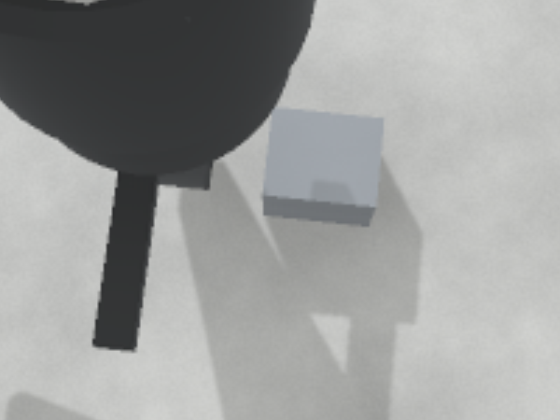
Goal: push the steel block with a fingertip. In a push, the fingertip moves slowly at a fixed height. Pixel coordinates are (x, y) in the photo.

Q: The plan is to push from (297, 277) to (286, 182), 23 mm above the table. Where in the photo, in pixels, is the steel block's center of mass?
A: (322, 168)

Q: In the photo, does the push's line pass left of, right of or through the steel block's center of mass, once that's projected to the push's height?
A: Left of it

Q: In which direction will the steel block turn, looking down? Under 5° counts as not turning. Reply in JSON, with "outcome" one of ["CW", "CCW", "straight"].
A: {"outcome": "CW"}
